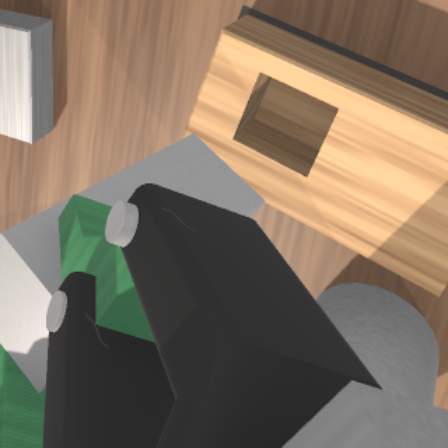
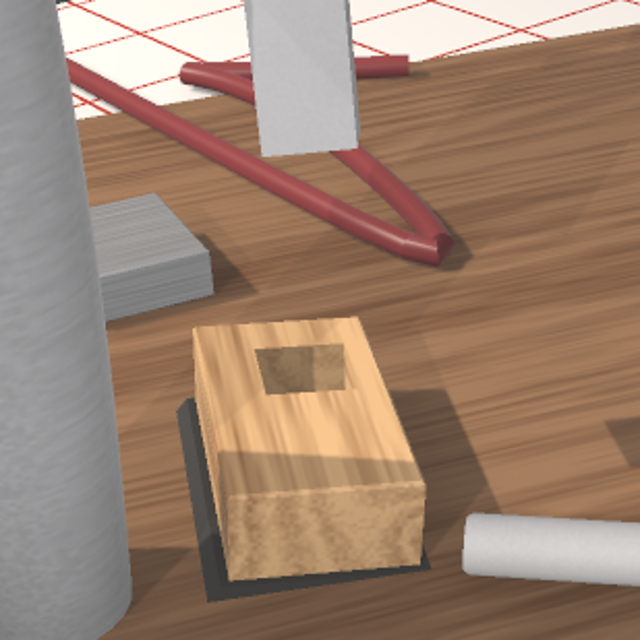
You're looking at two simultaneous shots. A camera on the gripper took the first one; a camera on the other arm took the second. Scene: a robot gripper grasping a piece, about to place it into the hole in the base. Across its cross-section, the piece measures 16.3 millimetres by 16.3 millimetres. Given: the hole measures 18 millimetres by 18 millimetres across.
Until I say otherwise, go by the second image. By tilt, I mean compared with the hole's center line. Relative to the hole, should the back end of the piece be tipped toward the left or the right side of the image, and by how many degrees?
Toward the right side, 7 degrees
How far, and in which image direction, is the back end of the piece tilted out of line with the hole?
7° to the left
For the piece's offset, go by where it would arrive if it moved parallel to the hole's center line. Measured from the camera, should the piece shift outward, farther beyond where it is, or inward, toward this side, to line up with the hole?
Inward
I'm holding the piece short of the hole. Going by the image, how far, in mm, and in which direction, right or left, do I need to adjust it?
0.6 mm, left
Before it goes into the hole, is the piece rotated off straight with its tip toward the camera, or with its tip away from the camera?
It's rotated with its tip toward the camera.
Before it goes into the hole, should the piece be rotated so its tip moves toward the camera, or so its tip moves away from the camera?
It should be rotated so its tip moves away from the camera.
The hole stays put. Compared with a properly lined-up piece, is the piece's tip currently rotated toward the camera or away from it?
The tip is rotated 10° toward the camera.
